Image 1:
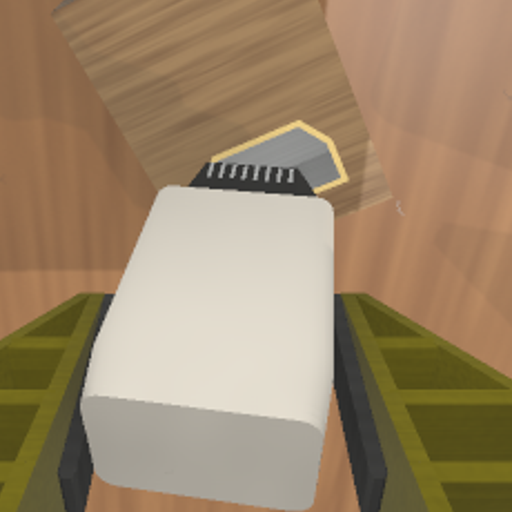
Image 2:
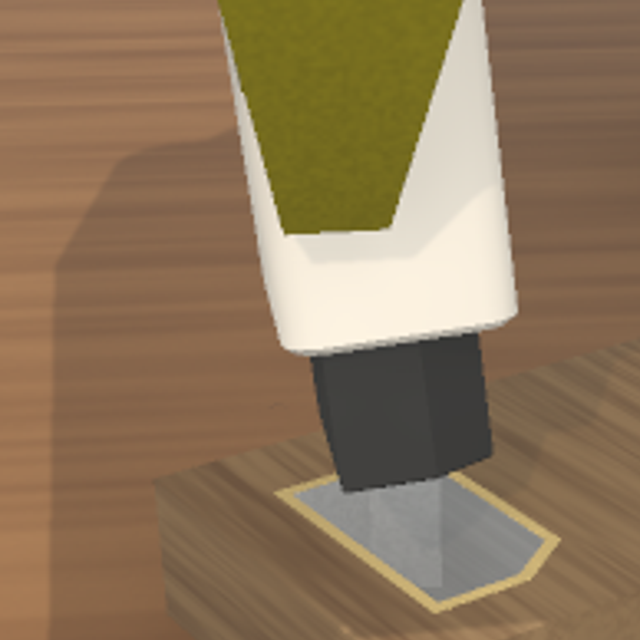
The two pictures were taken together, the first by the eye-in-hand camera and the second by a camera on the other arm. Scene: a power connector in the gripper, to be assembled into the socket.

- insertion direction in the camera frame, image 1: [0.00, -0.50, 0.87]
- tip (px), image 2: (405, 441)
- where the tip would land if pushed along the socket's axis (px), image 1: (250, 178)
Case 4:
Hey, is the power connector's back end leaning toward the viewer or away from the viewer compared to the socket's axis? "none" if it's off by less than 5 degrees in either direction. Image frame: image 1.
none
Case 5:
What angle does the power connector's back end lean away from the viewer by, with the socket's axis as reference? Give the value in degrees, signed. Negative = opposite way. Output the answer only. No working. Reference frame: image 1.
4
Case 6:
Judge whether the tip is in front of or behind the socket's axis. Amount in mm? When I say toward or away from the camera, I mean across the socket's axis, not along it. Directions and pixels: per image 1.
behind, 0.5 mm
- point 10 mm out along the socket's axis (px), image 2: (424, 391)
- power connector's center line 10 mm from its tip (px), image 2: (385, 298)
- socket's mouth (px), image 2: (427, 525)
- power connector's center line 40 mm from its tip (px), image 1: (202, 442)
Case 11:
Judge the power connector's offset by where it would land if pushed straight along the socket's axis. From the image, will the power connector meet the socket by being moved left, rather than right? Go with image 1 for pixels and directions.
No
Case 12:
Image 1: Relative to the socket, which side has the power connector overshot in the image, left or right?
Left
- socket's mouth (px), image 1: (271, 173)
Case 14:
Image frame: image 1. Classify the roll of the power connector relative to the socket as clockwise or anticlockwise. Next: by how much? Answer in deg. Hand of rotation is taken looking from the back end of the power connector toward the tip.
clockwise, 25 degrees
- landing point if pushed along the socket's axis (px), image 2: (407, 505)
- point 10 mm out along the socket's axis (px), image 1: (276, 206)
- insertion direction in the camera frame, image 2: [-0.01, 0.85, 0.52]
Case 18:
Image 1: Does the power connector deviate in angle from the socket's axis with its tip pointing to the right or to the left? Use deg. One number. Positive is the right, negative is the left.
9
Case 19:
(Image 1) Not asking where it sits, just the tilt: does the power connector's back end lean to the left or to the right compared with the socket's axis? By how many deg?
left, 9 degrees
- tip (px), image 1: (251, 194)
